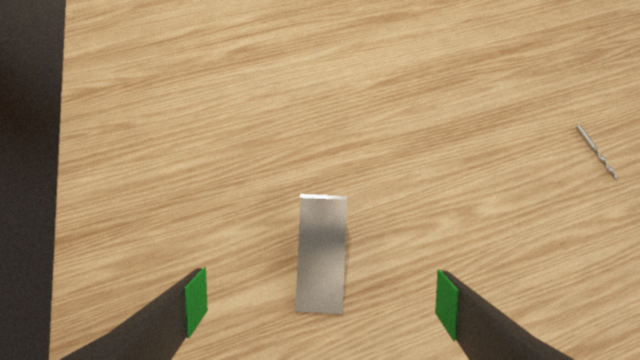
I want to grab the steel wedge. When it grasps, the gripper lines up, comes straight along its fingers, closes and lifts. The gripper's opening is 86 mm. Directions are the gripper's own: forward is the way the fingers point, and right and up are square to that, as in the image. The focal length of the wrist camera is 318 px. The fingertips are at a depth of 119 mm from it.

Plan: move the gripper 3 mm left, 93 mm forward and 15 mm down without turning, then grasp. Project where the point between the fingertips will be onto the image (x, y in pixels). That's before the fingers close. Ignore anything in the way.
[316, 246]

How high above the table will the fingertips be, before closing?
31 mm

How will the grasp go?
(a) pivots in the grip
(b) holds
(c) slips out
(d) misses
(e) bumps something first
d
